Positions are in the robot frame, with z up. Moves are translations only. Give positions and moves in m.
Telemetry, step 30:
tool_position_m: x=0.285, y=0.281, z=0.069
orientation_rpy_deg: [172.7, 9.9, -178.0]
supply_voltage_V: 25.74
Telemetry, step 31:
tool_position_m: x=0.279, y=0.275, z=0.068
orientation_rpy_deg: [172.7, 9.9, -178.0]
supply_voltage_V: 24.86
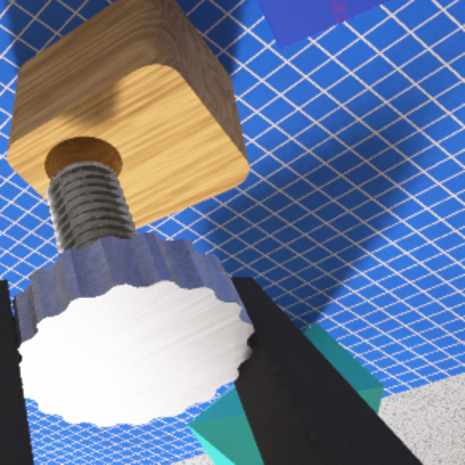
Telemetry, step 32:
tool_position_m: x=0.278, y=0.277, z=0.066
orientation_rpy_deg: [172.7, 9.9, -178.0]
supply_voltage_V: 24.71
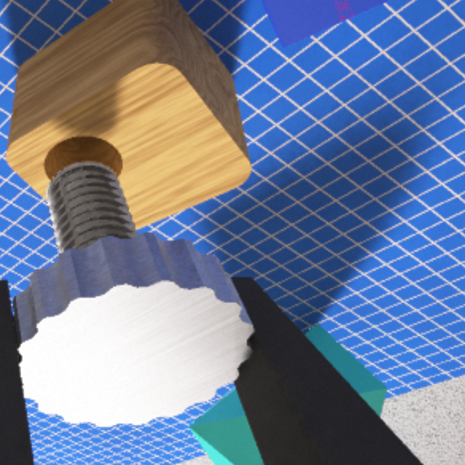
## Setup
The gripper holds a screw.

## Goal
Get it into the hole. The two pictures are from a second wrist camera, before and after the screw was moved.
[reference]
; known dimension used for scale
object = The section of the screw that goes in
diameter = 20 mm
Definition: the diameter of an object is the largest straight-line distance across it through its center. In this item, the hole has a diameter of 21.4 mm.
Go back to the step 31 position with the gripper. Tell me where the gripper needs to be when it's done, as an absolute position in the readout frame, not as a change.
x=0.279, y=0.275, z=0.068
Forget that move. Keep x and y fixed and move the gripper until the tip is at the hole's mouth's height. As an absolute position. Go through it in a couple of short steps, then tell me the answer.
Now at x=0.278, y=0.277, z=0.066
Move by x=0.000, y=0.000, z=-0.010
x: 0.278 + 0.000 = 0.278
y: 0.277 + 0.000 = 0.277
z: 0.066 - 0.010 = 0.056
Answer: x=0.278, y=0.277, z=0.056
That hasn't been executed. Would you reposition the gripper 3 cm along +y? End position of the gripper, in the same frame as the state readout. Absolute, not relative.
x=0.278, y=0.307, z=0.066
